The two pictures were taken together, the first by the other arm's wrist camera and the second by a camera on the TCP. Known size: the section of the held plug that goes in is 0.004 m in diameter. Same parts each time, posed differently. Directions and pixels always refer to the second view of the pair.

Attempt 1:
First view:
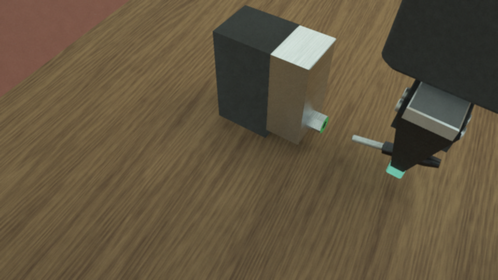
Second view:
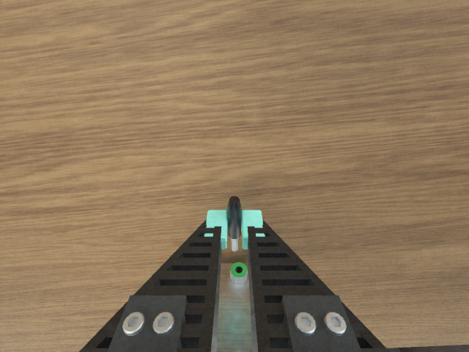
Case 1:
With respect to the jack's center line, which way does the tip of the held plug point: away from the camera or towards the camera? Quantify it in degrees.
away, 11°

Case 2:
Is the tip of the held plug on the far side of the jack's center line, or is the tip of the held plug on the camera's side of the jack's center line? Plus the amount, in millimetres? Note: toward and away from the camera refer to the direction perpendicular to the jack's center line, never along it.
far side, 3.0 mm

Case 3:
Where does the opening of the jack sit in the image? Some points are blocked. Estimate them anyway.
(238, 269)

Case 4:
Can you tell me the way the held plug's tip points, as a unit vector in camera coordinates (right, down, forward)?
[0.00, 0.70, 0.72]

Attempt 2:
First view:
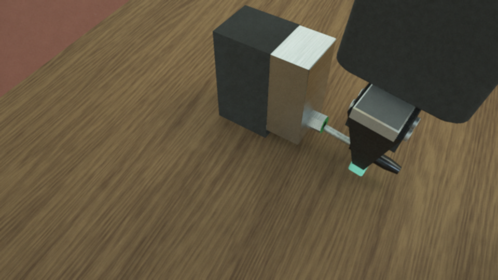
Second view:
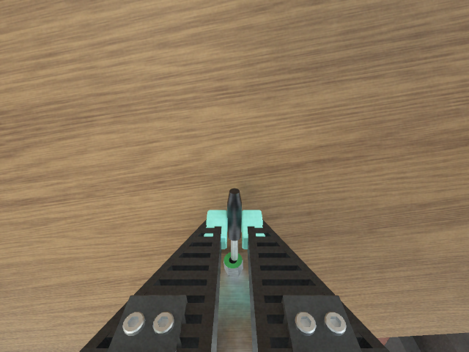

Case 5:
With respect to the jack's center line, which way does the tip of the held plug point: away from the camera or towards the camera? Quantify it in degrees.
towards, 5°

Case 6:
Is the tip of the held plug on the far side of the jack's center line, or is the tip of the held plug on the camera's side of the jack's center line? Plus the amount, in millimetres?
far side, 0.7 mm

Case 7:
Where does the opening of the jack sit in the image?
(233, 259)

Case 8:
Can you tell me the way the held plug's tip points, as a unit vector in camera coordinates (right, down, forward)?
[0.00, 0.85, 0.52]

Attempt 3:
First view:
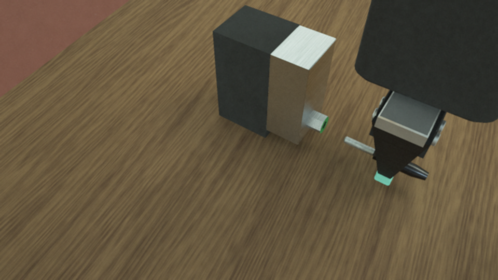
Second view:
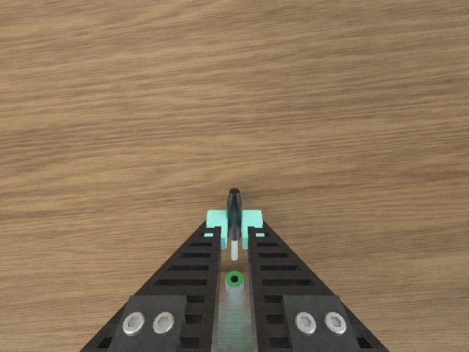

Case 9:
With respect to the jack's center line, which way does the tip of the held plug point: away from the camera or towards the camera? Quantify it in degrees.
0°

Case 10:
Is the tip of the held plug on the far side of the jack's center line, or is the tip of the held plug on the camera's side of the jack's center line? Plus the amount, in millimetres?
far side, 3.7 mm

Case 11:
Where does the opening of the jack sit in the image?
(234, 278)

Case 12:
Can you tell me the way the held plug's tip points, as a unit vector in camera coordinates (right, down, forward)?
[0.00, 0.85, 0.52]

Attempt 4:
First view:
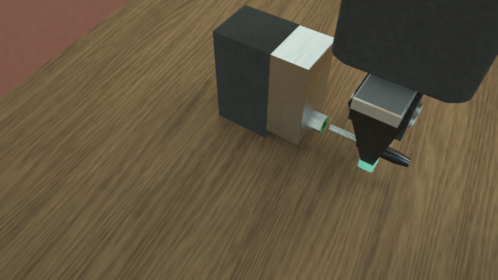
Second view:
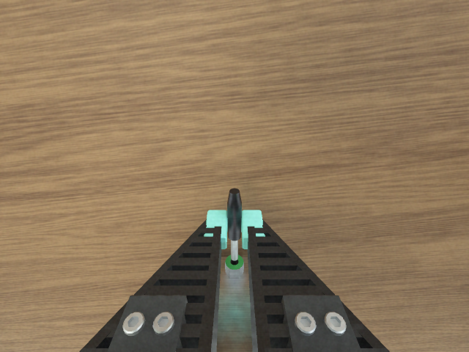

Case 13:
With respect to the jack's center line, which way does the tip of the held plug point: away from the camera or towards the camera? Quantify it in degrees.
0°

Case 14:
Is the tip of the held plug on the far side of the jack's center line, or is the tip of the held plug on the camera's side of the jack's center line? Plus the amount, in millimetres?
0.0 mm

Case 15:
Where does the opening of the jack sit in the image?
(234, 261)

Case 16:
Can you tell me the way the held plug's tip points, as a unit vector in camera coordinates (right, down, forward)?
[0.00, 0.85, 0.52]

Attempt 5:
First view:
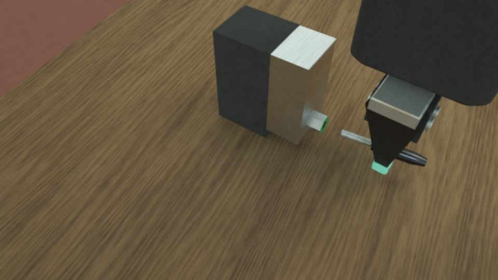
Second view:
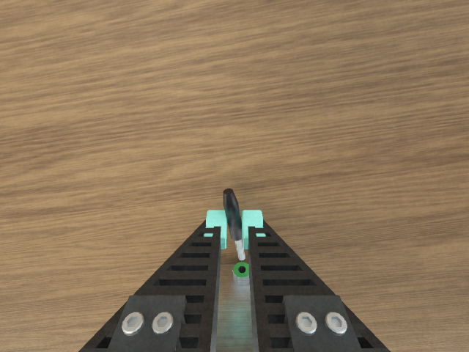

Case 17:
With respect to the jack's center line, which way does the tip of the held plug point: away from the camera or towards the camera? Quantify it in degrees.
0°

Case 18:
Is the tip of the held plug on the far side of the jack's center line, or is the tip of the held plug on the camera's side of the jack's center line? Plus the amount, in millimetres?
camera's side, 0.1 mm

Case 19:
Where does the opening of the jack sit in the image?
(242, 269)

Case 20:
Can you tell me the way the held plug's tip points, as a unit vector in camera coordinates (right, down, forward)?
[0.16, 0.85, 0.51]
